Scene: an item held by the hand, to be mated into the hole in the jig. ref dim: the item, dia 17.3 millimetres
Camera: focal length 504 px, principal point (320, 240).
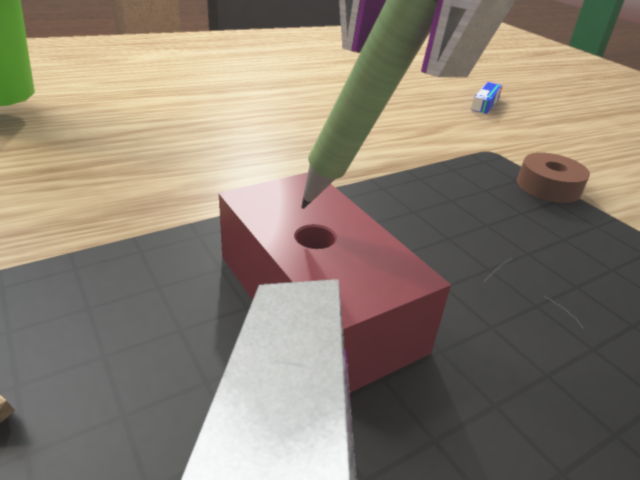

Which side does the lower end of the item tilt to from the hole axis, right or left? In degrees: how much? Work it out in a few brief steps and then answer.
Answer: Lower end at (302, 207)
50 mm back along its center line: (346, 128)
If it were straight, that would be at (308, 103)
The difference has a component of 39.3 px right
At about 2.5 px/mm, that's 39.3 / 2.5 = 15.7 mm
Its tail end leans asin(15.7 / 50) = 18° that way, so its lower end points left
=> 18° left
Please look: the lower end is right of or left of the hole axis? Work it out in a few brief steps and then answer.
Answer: Lower end at (302, 207), hole at (315, 236)
Gap along the axis ≈ 10.7 mm
Pushed straight in, it lands at (301, 226)
Its miss has a component of 14.3 px left
Scale that way ≈ 2.12 px/mm
Offset = 14.3 / 2.12 = 6.7 mm
=> Left
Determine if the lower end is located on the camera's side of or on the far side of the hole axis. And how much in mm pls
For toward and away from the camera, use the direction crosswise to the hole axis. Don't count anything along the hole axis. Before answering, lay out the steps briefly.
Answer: Lower end at (302, 207), hole at (315, 236)
Gap along the axis ≈ 10.7 mm
Pushed straight in, it lands at (301, 226)
Its miss has a component of 8.8 px away from the camera
Scale that way ≈ 1.21 px/mm
Offset = 8.8 / 1.21 = 7.3 mm
=> 7.3 mm to the far side
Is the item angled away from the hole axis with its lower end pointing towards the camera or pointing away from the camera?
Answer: Away
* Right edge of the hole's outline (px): (335, 237)
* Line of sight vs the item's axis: 46°
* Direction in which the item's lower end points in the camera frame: [-0.37, 0.58, 0.73]
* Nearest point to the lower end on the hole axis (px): (317, 217)
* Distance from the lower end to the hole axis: 10.0 mm
